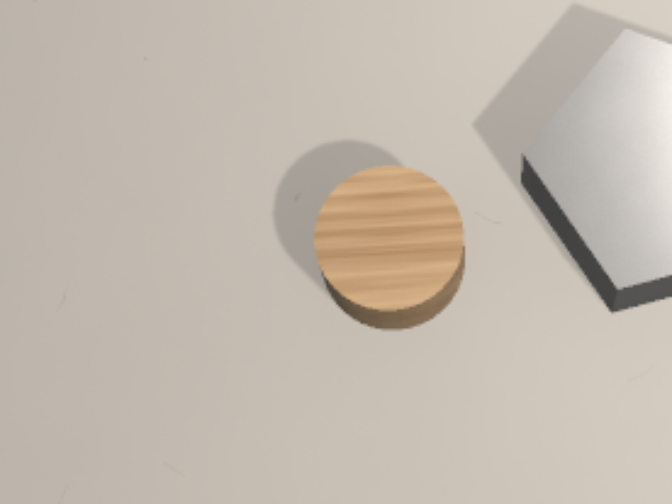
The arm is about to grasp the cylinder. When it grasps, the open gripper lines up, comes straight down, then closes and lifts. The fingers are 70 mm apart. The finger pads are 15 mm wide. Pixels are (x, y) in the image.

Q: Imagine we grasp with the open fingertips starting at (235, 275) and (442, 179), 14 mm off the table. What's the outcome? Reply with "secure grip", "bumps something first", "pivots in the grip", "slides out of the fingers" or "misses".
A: secure grip
